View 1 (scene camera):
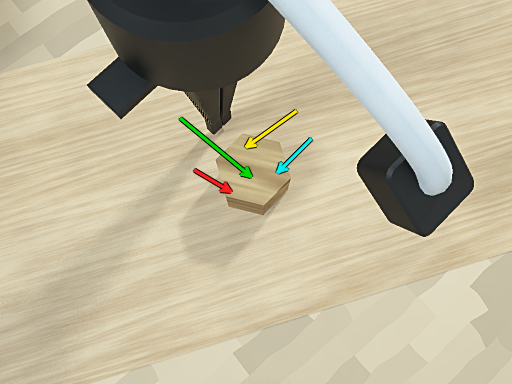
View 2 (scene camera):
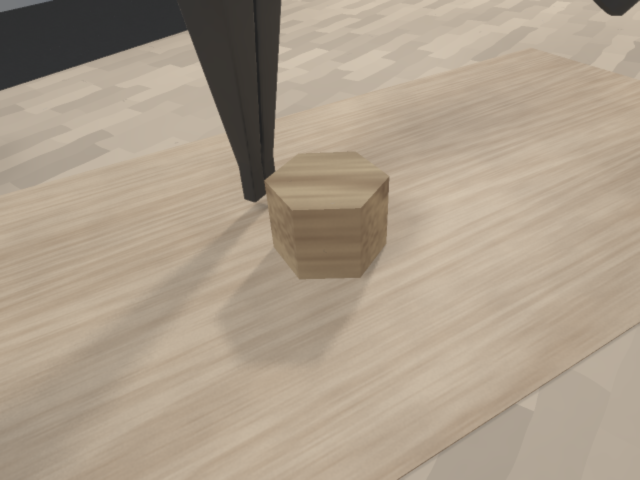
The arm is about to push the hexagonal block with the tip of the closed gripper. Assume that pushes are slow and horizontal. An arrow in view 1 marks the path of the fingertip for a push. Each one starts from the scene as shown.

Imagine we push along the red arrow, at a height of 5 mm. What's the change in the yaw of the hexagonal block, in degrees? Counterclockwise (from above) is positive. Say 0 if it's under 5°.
16

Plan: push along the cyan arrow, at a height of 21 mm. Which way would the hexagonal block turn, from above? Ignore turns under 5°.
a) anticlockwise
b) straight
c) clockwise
c
